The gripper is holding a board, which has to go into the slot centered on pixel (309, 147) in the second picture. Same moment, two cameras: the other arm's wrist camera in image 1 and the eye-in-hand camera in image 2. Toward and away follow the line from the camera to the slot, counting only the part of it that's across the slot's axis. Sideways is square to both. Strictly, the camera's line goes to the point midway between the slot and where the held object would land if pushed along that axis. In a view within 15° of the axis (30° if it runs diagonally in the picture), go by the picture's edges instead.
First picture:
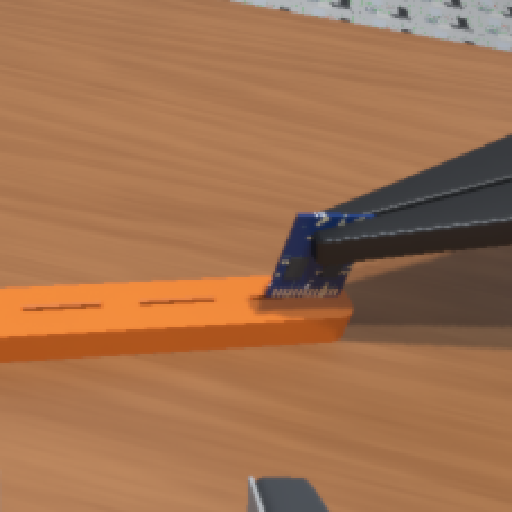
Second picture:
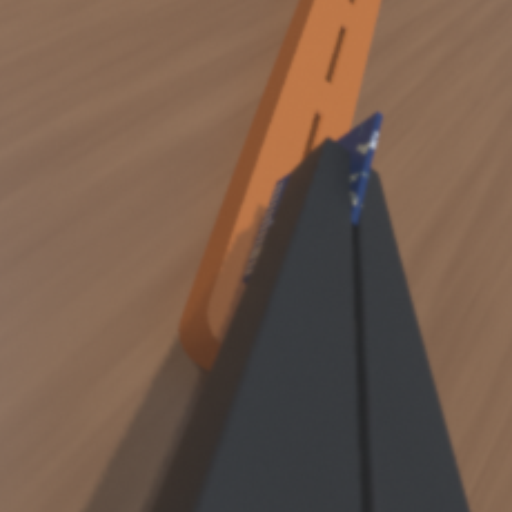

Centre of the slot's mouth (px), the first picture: (177,300)
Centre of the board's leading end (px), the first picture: (301,295)
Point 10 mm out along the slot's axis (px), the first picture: (182,280)
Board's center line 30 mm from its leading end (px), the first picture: (330,230)
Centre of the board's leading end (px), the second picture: (262,231)
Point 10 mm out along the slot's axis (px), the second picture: (332,130)
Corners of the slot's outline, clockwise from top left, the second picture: (317,111), (322,115), (301,187), (296,183)
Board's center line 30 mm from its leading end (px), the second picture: (346,178)
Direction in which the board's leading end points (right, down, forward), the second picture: [-0.62, 0.42, 0.67]
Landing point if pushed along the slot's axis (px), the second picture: (238,247)
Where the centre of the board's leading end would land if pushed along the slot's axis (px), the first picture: (294,315)

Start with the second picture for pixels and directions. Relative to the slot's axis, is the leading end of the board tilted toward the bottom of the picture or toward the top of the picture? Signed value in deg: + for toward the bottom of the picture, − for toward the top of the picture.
-1

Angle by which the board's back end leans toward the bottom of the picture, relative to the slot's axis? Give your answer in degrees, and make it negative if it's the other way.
+1

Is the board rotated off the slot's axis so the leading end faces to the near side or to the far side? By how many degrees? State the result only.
Far side, 3 deg

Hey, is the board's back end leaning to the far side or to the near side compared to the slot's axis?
Near side

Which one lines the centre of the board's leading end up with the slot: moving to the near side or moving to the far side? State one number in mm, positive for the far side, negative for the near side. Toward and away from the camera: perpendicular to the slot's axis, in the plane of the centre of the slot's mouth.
+42.6

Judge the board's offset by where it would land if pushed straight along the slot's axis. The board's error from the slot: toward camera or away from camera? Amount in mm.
Toward camera, 42.6 mm.

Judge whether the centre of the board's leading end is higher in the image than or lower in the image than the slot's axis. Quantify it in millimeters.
Lower, 10.1 mm

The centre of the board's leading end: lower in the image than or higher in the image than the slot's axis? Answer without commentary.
Lower
